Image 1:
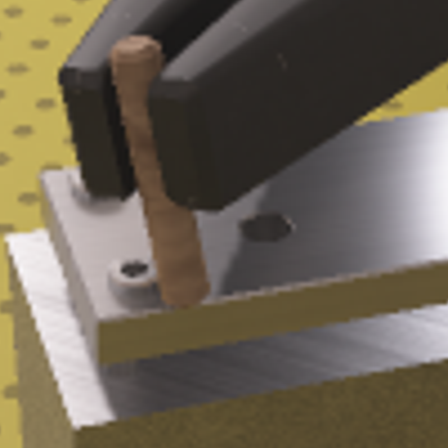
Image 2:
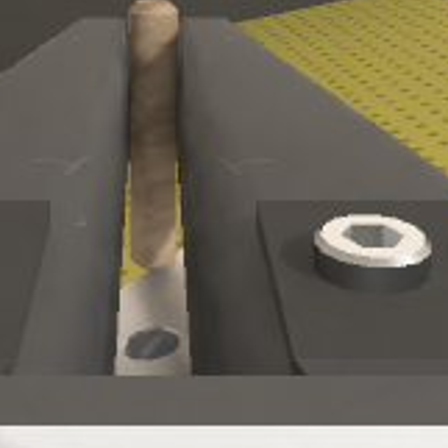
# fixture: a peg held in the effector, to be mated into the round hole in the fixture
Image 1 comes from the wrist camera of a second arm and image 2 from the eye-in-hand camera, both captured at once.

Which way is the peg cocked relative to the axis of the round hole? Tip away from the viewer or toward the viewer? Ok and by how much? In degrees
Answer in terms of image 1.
4 degrees toward
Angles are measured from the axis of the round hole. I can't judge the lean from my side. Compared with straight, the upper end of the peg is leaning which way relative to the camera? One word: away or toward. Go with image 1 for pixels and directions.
away
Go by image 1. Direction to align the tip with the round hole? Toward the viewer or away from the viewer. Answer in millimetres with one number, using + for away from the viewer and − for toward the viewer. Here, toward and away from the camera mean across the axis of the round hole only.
14.0
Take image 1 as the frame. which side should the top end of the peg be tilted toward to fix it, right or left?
right
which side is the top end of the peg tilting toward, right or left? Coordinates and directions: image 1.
left
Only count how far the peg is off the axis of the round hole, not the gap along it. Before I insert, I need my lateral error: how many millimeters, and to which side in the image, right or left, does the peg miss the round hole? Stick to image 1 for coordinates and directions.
8.5 mm, left
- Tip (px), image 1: [187, 299]
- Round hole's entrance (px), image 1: [265, 226]
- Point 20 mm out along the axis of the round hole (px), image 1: [264, 69]
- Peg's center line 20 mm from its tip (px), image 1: [152, 132]
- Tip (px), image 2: [153, 263]
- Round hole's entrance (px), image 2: [151, 343]
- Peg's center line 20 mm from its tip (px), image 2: [153, 93]
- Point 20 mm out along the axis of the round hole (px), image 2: [114, 156]
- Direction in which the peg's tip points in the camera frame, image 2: [0.00, 0.96, 0.28]
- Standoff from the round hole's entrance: 0.4 mm
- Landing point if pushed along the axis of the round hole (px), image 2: [153, 267]
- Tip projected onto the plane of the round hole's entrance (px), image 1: [187, 302]
